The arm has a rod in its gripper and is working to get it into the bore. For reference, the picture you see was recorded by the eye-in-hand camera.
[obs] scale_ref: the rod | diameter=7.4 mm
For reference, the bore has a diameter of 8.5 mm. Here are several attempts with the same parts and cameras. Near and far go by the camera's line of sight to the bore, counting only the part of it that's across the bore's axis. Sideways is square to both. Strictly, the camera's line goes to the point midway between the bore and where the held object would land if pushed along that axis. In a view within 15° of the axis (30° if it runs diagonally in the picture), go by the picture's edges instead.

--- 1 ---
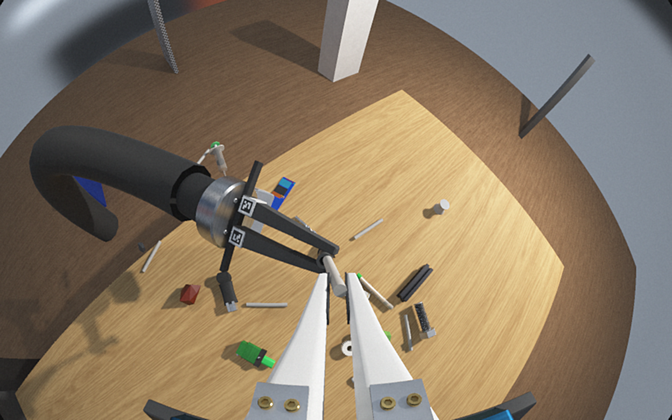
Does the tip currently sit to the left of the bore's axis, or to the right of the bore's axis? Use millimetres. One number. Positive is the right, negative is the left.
+2.8
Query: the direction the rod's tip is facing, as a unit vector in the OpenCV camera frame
[-0.12, -0.01, 0.99]

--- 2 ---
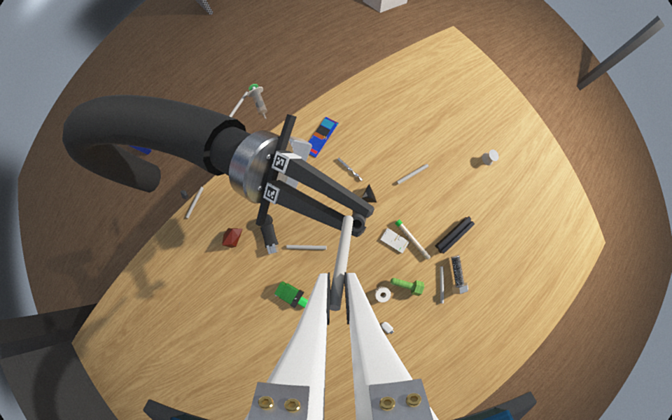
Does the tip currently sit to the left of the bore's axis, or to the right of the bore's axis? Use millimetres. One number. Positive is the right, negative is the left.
-7.7
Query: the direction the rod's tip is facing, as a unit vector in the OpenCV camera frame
[0.14, -0.62, 0.77]

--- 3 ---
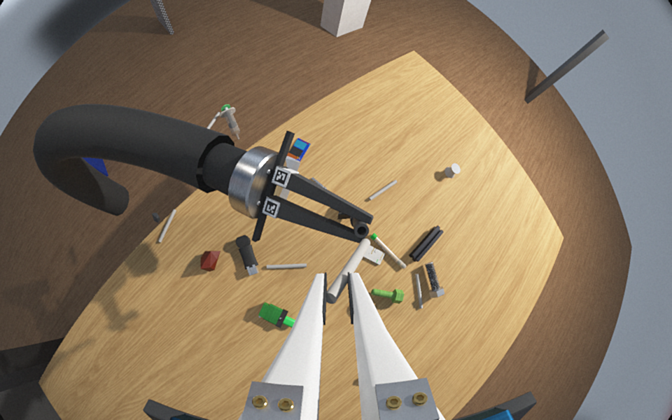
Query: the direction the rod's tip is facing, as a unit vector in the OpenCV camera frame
[0.36, -0.28, 0.89]

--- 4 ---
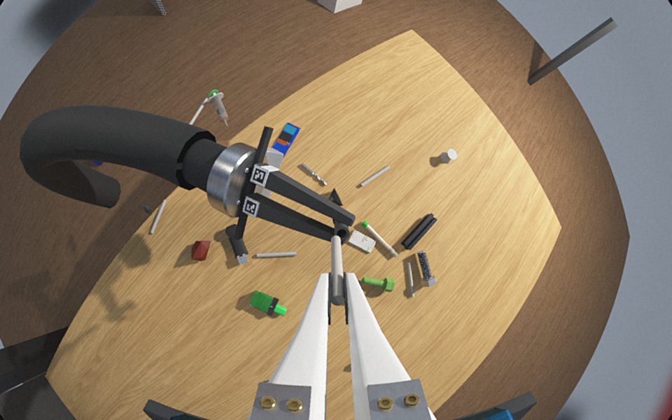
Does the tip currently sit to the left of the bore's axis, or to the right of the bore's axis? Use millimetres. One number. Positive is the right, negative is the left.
-5.3
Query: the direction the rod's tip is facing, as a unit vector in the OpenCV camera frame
[-0.02, -0.32, 0.95]

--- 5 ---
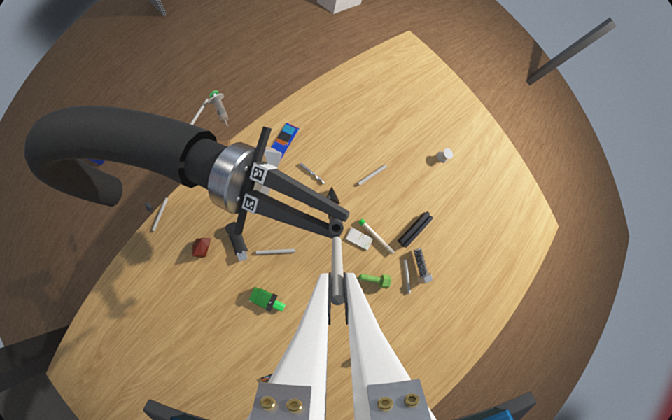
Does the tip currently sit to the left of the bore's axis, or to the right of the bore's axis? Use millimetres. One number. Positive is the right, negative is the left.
0.0
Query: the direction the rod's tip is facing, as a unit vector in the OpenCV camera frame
[-0.01, -0.30, 0.95]

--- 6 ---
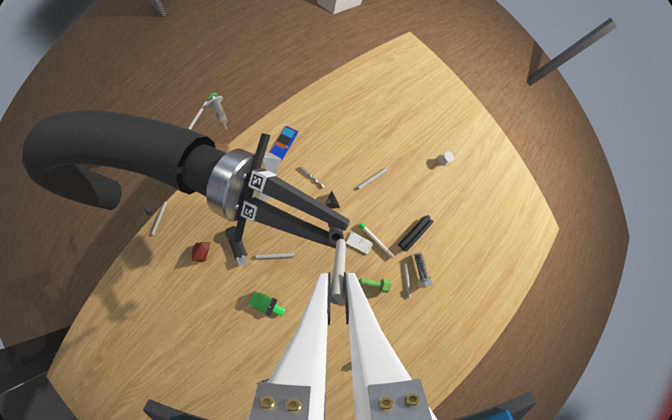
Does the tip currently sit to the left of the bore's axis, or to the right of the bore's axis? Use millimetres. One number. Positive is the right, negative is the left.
+3.9
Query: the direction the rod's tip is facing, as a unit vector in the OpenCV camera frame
[0.05, -0.27, 0.96]
